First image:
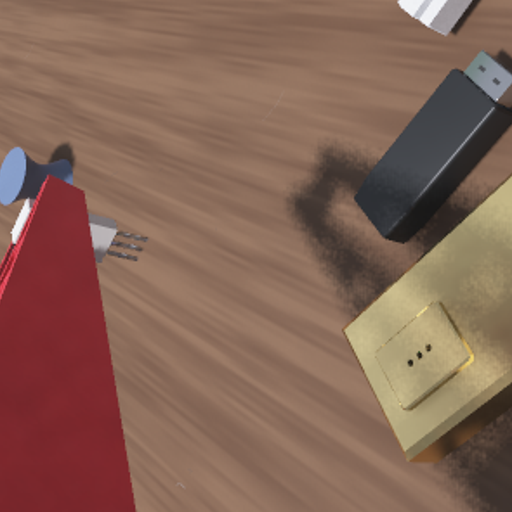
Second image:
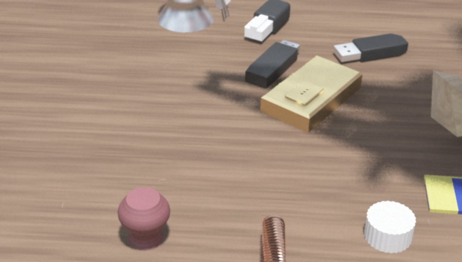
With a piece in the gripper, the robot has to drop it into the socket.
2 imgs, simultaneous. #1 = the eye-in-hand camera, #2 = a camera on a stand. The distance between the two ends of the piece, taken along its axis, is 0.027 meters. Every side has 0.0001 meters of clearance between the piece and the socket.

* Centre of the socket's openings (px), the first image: (419, 355)
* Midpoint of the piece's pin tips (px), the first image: (142, 249)
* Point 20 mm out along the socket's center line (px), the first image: (348, 345)
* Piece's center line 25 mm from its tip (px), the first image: (27, 222)
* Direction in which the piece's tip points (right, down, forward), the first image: [0.88, 0.27, 0.40]
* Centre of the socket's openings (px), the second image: (304, 91)
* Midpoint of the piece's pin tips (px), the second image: (226, 18)
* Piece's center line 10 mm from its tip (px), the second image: (222, 0)
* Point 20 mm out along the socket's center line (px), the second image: (307, 58)
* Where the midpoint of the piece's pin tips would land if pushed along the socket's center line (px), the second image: (225, 86)
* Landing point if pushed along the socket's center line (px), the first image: (282, 277)

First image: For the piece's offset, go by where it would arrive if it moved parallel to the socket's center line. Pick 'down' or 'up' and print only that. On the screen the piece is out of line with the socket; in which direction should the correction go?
down

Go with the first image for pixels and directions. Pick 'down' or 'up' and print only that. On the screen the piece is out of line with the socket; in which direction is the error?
up

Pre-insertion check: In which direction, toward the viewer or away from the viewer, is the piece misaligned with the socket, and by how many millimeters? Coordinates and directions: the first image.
Away from the viewer, 40 mm

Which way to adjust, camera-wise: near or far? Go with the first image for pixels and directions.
Near.

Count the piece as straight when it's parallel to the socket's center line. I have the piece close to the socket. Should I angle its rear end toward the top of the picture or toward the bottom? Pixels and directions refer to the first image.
Bottom

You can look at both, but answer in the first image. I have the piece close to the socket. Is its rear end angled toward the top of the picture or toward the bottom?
Top

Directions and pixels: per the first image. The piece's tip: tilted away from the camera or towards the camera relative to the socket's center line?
Towards

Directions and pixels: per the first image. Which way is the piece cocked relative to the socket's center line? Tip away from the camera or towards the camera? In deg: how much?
Towards, 10°

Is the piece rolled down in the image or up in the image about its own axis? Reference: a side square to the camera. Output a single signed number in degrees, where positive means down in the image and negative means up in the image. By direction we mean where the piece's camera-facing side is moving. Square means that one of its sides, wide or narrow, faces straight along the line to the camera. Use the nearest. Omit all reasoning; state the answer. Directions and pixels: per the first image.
33

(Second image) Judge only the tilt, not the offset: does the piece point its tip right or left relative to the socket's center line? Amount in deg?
Right, 10°

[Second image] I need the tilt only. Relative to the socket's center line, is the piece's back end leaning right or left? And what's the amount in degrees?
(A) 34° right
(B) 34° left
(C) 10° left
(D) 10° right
C
